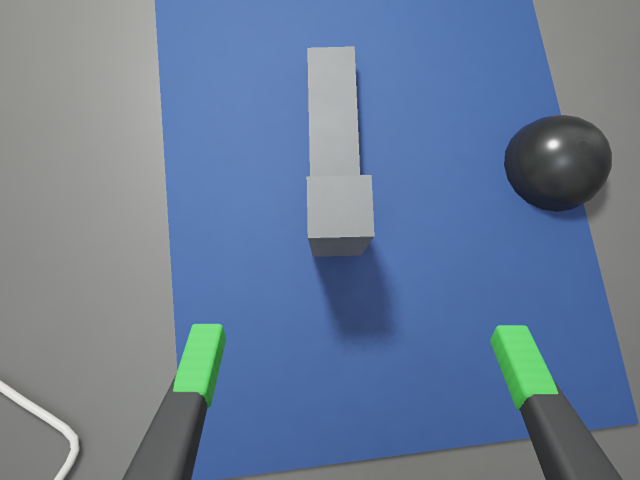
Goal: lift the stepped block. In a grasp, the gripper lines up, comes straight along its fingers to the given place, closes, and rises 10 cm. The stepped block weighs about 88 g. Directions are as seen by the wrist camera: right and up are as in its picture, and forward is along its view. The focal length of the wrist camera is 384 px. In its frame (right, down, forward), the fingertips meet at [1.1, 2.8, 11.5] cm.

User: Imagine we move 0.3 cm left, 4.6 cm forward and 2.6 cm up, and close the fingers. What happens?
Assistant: The fingers miss it, and close on air.

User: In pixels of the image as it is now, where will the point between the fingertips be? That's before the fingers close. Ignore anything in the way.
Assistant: [339, 243]

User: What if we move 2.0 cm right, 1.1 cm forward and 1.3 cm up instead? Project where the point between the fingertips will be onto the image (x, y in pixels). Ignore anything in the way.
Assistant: [416, 283]

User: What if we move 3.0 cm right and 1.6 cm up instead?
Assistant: [458, 280]

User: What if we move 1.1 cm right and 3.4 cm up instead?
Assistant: [396, 218]

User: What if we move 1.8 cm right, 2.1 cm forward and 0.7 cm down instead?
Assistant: [403, 337]

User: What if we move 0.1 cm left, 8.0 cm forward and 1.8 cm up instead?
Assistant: [339, 258]

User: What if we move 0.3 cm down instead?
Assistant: [358, 341]

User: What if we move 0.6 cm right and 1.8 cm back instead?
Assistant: [390, 350]

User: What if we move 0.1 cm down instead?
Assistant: [358, 337]
